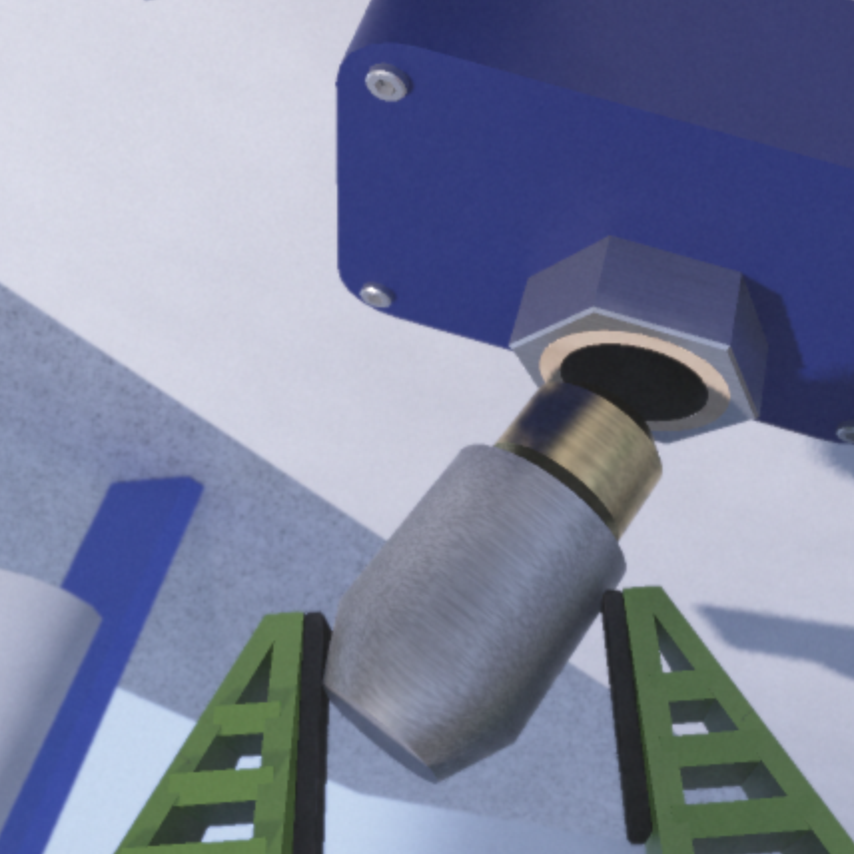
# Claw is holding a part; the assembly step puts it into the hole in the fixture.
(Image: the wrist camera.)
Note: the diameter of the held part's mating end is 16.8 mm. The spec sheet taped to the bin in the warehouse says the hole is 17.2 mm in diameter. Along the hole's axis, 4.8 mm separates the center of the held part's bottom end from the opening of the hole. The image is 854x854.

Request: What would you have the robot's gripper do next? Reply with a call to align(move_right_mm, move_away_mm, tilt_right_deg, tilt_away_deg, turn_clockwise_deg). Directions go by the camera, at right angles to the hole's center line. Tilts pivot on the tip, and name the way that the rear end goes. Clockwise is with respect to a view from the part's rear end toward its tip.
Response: align(1.8, -0.6, 21, 2, 0)
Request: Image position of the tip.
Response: (609, 419)
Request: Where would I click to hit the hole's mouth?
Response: (633, 383)
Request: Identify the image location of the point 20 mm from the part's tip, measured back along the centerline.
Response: (506, 559)
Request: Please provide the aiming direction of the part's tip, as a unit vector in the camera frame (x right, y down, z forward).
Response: [0.57, -0.65, 0.50]
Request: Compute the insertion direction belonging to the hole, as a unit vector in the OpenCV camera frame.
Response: [0.24, -0.80, 0.55]
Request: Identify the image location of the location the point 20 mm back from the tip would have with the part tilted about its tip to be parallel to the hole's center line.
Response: (571, 591)
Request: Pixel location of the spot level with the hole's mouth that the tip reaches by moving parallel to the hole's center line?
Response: (617, 382)
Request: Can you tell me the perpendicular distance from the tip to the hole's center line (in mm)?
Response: 2
